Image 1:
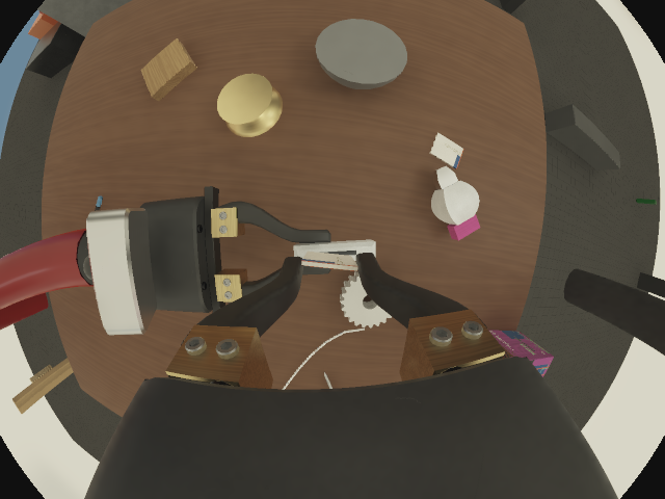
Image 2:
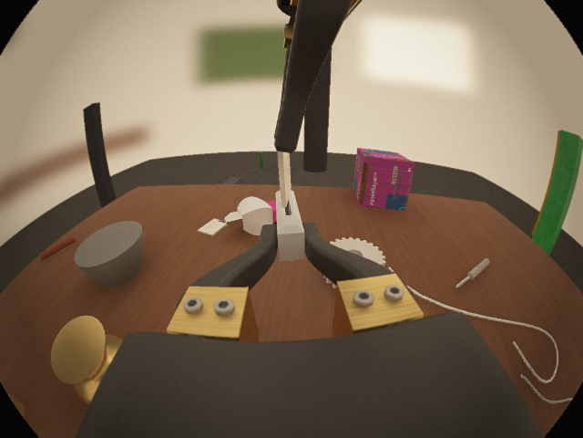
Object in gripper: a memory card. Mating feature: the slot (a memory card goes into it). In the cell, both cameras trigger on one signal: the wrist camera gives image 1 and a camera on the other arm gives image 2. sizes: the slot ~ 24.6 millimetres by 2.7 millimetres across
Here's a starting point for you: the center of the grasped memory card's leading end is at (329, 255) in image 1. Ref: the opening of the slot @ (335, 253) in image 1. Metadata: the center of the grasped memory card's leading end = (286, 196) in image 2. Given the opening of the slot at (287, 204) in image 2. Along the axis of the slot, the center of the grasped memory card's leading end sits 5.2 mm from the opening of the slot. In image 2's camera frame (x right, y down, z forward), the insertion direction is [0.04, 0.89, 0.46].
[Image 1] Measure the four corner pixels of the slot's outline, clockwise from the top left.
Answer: (313, 252), (356, 250), (356, 254), (313, 257)

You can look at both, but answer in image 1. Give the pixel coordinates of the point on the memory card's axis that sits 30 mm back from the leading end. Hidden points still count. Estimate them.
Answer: (329, 265)

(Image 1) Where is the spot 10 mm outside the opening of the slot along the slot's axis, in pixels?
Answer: (335, 256)

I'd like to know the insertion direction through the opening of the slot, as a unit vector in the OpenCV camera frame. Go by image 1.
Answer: [-0.02, -0.12, 0.99]

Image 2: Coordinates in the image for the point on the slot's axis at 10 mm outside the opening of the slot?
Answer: (286, 184)

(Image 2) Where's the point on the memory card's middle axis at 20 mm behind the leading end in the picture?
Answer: (284, 154)

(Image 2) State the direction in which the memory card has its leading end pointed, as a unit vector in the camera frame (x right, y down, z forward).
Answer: [0.05, 0.89, 0.46]

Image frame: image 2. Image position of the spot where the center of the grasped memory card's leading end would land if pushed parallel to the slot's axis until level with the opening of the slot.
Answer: (287, 207)

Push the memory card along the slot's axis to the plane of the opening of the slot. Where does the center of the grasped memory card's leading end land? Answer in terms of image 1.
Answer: (329, 253)

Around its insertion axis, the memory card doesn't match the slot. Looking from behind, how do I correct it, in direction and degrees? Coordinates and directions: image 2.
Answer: Counter-clockwise by 9°

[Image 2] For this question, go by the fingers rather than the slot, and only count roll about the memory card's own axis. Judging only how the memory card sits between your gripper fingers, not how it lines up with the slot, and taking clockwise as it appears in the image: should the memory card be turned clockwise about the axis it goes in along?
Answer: No

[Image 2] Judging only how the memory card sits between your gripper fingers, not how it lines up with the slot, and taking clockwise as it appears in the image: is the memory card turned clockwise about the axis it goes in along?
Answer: Yes

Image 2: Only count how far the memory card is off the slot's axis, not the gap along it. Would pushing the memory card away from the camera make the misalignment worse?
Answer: No

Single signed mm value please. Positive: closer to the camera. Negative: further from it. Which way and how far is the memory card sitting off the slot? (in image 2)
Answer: 3.5

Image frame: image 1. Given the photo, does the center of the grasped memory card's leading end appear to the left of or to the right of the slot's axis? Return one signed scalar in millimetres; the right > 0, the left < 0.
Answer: -3.5

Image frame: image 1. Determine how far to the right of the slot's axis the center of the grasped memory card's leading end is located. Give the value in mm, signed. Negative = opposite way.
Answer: -3.5
